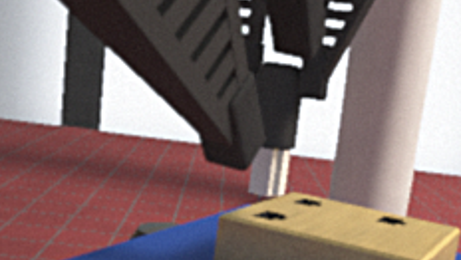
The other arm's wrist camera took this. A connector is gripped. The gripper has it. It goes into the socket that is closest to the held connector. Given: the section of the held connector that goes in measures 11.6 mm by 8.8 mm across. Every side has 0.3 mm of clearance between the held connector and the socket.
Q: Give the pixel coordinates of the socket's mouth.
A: (269, 215)
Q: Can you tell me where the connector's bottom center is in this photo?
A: (265, 192)
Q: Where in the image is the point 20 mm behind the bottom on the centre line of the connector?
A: (273, 130)
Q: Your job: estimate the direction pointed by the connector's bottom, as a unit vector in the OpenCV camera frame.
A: [-0.14, 0.96, 0.23]
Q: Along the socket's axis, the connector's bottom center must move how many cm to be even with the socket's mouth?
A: 0.86 cm
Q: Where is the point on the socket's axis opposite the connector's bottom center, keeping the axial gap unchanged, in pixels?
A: (272, 190)
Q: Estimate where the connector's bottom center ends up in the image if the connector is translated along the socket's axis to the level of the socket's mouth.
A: (261, 218)
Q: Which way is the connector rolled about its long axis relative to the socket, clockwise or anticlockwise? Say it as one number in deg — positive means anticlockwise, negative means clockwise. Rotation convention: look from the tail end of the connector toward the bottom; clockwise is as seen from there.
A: 2
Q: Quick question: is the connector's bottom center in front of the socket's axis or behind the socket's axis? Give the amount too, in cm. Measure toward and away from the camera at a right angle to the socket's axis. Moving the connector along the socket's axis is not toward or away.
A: Can't tell exactly from this view: probably between 0.90 cm in front and 0.40 cm behind. I'd look again from closer, or from another side.
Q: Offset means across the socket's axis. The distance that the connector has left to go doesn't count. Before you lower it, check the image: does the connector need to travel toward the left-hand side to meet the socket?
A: No
